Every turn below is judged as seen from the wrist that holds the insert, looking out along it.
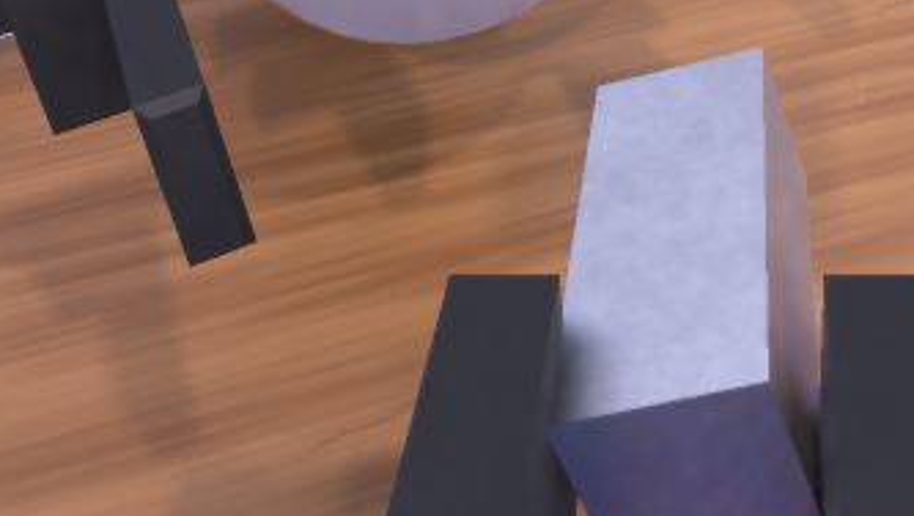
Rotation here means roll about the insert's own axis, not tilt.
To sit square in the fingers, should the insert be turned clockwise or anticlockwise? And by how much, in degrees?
Clockwise, 16.0°

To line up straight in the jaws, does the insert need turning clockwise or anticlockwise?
Clockwise
